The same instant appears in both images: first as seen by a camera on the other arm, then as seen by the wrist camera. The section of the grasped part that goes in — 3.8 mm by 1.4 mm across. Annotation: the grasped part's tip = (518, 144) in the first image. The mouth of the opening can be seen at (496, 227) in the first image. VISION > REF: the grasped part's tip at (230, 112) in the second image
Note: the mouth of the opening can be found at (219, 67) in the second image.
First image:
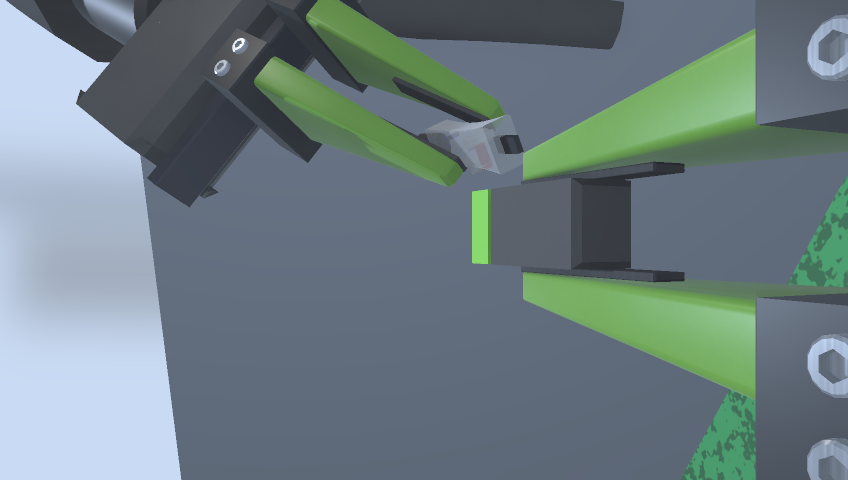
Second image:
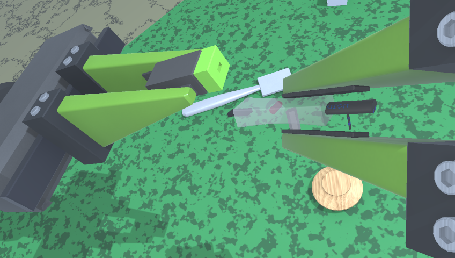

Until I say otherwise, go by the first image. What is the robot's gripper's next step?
Tilt the grasped part's rear end 7° toward the bottom of the picture and 2° to the near side, pivoting on its tip. Turn it 27° counterclockwise, as seen from its rear end. Move the grasped part 16.1 mm toward the bottom of the picture and 10.6 mm to the near side. Then slide it straight in.
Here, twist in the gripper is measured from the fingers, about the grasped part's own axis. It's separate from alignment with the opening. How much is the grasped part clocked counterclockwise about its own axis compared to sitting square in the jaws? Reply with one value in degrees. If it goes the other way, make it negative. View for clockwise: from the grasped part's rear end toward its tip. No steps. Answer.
27
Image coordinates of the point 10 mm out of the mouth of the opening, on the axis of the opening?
(473, 228)
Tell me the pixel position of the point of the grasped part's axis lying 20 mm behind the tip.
(475, 144)
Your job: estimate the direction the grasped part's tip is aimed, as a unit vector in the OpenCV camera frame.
[0.39, 0.13, -0.91]
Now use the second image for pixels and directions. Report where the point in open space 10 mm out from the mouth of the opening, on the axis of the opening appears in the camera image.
(241, 61)
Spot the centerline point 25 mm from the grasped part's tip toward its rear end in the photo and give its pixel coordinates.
(290, 110)
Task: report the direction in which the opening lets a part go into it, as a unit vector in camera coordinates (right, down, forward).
[-0.84, 0.13, 0.53]
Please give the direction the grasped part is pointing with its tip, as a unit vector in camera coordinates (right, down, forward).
[-0.82, 0.01, 0.58]
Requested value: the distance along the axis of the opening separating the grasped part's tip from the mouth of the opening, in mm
4.8
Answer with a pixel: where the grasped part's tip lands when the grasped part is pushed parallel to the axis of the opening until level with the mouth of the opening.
(219, 114)
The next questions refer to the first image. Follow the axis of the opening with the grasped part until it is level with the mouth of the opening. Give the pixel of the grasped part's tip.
(531, 141)
